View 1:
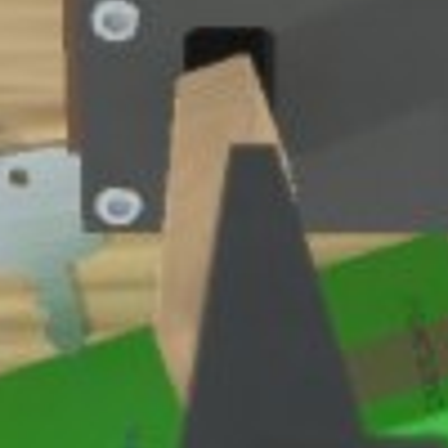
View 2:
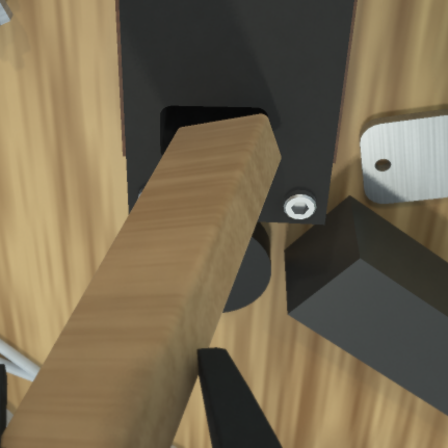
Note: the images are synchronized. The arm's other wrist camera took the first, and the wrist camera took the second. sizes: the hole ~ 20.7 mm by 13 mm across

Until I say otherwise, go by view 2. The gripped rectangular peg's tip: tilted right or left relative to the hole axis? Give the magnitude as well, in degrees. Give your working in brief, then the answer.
Tip at (228, 144)
50 mm back along its center line: (141, 325)
If it were straight, that would be at (221, 336)
The difference has a component of 80.7 px left
At about 6.95 px/mm, that's 80.7 / 6.95 = 11.6 mm
Its back end leans asin(11.6 / 50) = 13° that way, so its tip points right
Final answer: Right, 13°
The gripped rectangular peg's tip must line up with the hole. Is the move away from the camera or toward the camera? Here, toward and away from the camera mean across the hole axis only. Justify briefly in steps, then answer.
View 2: tip at (228, 144), hole at (213, 135)
View 1: tip at (233, 126), hole at (228, 93)
Let g be the gap along the axis, d the offset away from view 2's camera, and s the offset to the right in view 2
s ≈ 3.0 mm
In view 2 it looks 1.7 mm out along the axis: 0.54 g + 0.84 d - 0.01 s = 1.7
In view 1 it looks 0.4 mm across the axis (right is positive): -1.0 d - 0.06 s = 0.4
Solving: g = 4.1 mm, d = -0.6 mm
Final answer: Away
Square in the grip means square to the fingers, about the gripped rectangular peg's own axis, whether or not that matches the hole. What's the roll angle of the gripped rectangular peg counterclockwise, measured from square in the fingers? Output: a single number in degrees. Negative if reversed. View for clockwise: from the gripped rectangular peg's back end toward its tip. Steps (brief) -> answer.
Across its tip, its midline runs from (184, 151) to (274, 137)
Square in the fingers, that would run from (181, 137) to (276, 152)
So it's rolled about 20° counterclockwise
Final answer: 20
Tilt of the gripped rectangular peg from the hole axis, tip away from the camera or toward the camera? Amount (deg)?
Toward, 1°
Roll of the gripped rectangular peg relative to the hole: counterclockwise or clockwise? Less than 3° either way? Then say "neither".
Counterclockwise
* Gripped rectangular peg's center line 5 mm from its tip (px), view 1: (234, 137)
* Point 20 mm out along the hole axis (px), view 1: (231, 168)
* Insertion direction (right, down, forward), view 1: [-0.05, -0.38, 0.92]
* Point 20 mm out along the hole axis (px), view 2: (209, 196)
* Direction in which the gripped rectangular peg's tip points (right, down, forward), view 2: [0.39, -0.57, 0.72]
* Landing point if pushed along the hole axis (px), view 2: (228, 132)
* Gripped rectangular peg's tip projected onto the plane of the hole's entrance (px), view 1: (232, 111)
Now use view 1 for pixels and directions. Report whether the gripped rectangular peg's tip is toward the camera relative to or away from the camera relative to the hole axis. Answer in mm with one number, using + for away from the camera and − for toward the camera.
3.0
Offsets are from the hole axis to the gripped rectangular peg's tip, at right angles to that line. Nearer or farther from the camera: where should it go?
nearer
